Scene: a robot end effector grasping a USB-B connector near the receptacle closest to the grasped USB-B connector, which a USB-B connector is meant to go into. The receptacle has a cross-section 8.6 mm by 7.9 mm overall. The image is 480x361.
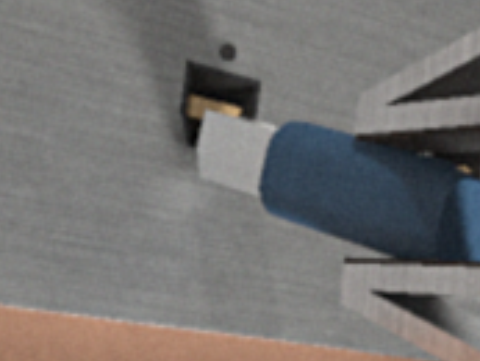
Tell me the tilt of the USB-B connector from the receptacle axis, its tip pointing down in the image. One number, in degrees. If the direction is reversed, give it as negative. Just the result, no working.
-13

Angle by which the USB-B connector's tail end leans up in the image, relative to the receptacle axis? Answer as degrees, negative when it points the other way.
-13

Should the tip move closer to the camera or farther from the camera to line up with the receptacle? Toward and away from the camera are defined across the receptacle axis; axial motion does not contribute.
Farther

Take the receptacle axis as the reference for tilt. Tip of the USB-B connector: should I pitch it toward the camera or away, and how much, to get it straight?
Away, 3°

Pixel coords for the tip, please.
[225, 147]

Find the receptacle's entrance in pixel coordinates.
[219, 111]

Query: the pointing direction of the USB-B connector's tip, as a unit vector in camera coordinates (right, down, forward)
[-0.77, -0.27, 0.58]

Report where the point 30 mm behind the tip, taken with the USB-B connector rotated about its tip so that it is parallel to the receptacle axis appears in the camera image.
[406, 141]

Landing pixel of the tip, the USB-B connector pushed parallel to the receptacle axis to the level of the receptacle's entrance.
[212, 148]

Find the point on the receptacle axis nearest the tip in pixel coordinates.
[232, 110]
